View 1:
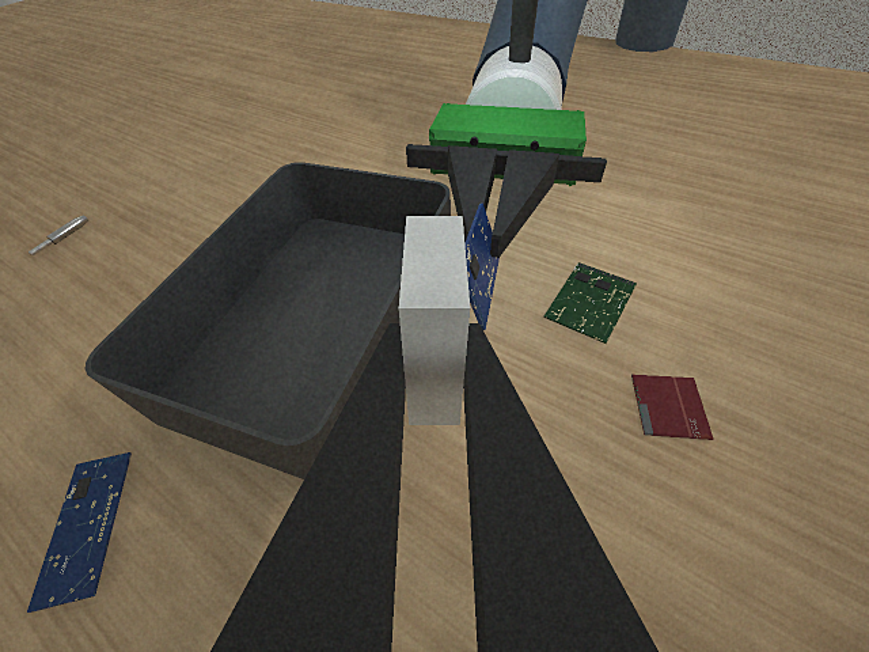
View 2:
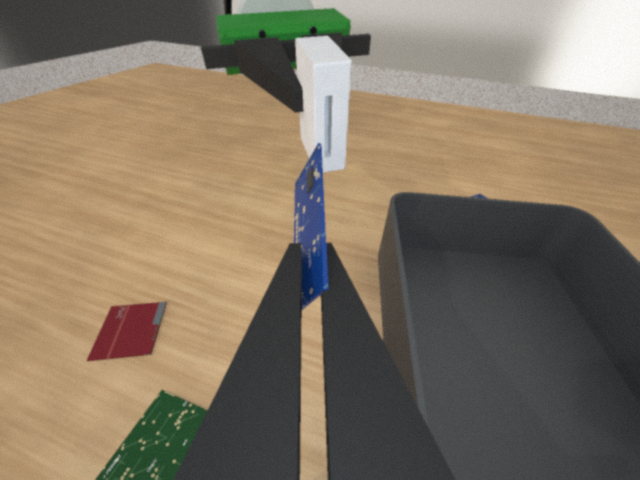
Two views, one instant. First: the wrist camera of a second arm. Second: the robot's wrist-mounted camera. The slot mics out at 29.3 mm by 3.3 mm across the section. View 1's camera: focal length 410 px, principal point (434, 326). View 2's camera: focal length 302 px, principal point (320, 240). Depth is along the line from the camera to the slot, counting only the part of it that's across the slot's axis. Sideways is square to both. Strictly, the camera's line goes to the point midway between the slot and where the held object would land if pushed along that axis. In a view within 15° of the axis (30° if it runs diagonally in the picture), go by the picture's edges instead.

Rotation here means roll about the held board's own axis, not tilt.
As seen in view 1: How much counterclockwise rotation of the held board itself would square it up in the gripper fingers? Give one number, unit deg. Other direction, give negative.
-24
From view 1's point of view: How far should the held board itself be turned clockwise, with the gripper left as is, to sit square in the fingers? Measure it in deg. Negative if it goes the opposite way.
24
